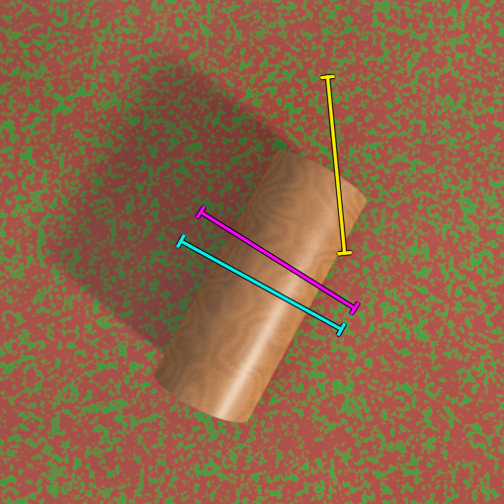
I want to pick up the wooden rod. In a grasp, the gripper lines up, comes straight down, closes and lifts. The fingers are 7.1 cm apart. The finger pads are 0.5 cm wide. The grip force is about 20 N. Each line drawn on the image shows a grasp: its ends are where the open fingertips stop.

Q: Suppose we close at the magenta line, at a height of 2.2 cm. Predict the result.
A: It's held firmly, and lifts cleanly.
